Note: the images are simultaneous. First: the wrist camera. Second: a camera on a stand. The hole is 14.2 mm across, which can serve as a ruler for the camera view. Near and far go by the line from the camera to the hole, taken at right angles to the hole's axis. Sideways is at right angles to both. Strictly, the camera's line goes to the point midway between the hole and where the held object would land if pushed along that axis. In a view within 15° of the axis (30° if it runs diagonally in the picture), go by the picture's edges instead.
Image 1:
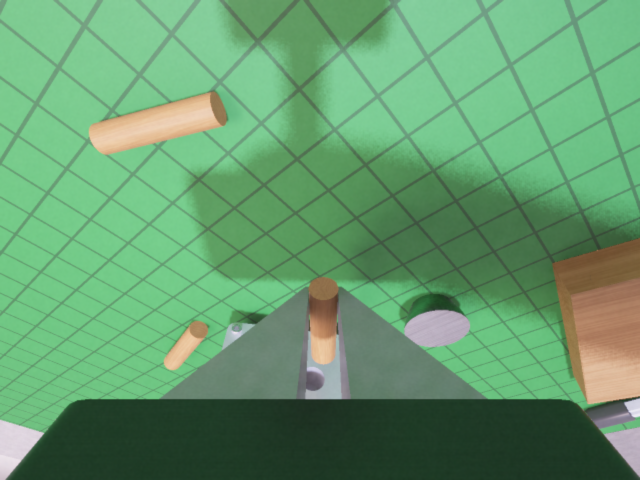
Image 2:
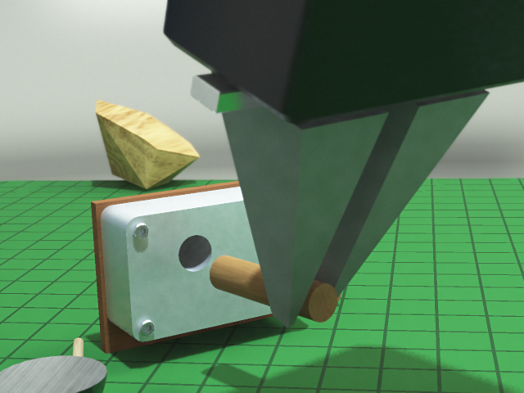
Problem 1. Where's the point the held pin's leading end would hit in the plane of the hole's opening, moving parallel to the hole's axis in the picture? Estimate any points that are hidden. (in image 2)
(190,257)
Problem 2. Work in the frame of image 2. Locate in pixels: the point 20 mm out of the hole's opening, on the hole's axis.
(220,264)
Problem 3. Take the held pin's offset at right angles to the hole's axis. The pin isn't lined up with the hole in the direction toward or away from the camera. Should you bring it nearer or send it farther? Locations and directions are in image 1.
Nearer
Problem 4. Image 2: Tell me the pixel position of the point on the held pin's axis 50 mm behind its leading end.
(319,301)
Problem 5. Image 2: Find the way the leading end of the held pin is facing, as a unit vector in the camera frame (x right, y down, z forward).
[-0.64, -0.13, 0.76]
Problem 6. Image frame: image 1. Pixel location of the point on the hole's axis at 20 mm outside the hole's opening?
(317,360)
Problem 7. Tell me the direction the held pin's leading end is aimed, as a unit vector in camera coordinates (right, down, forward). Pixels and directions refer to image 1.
[0.00, 0.73, 0.68]
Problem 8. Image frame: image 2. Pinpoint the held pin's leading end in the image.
(223,272)
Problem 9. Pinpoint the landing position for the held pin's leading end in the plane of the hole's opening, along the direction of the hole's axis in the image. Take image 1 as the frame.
(316,376)
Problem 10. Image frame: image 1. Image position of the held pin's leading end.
(323,353)
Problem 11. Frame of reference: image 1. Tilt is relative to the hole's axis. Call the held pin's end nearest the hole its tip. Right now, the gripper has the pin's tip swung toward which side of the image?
Right
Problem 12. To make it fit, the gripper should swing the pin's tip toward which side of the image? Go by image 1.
Left
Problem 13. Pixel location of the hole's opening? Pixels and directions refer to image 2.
(195,253)
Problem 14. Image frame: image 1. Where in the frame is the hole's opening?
(312,378)
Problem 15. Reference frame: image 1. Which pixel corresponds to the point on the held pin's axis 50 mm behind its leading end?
(323,291)
